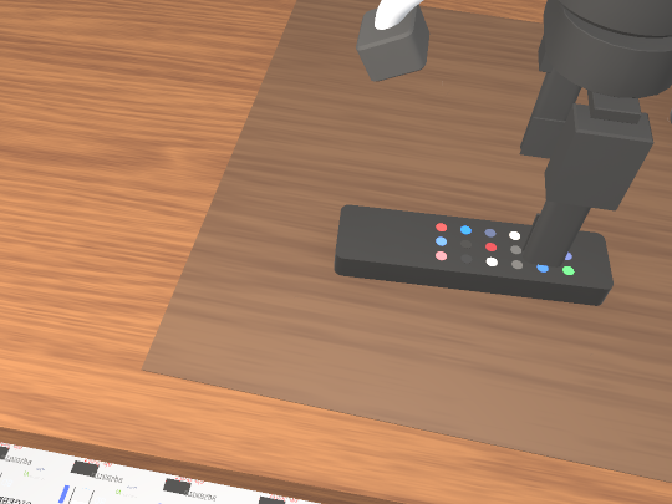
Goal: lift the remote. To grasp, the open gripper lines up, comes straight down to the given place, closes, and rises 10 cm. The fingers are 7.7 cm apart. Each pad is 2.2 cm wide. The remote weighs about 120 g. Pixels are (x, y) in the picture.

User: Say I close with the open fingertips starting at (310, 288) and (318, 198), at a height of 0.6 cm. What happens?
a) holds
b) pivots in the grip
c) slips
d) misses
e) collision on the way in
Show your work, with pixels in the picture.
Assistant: Way in: clear.
Between the pads: nothing. They close 0.3 cm to the side of it.
Answer: d
